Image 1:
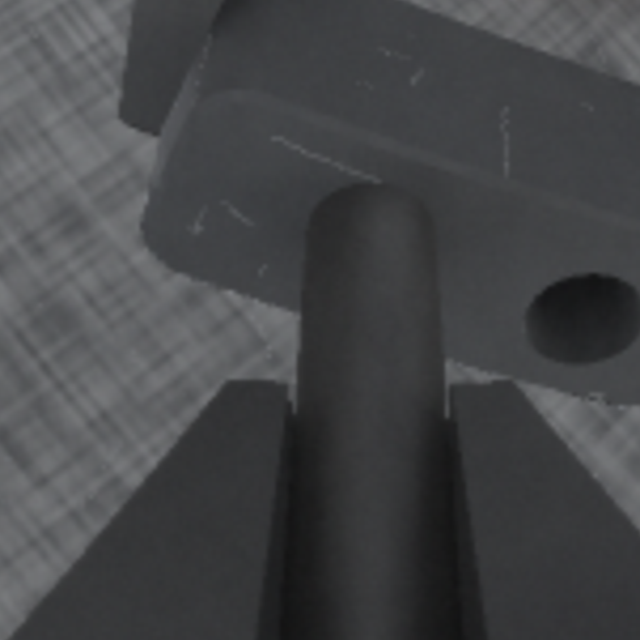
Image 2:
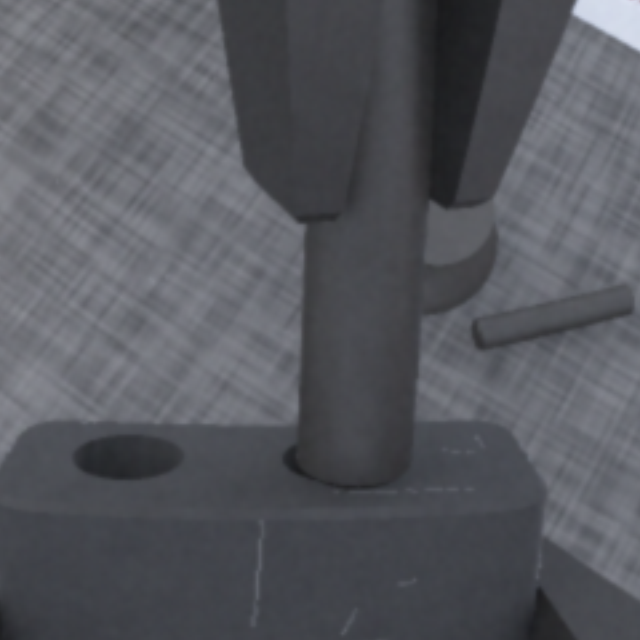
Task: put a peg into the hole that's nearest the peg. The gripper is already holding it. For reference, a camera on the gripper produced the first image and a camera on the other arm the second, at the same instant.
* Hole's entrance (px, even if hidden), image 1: (371, 254)
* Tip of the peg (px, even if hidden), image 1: (370, 230)
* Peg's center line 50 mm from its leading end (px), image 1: (371, 539)
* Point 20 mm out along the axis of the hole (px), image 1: (371, 369)
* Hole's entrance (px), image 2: (338, 458)
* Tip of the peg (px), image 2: (353, 466)
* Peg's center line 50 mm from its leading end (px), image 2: (371, 83)
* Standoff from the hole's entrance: 1 mm
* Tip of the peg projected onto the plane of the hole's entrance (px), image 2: (353, 469)
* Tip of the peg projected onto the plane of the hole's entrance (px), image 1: (370, 227)
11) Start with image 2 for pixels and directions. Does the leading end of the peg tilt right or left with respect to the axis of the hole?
Left
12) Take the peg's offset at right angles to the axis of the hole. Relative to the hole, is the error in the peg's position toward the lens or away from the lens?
Toward the lens
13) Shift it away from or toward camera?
Away
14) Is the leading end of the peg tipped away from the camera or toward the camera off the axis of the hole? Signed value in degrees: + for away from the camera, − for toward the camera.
3
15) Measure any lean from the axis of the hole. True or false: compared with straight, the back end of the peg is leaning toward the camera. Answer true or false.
true
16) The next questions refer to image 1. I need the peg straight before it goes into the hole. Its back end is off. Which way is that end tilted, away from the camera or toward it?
Toward the camera.
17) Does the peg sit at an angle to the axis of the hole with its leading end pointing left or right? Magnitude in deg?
0 degrees
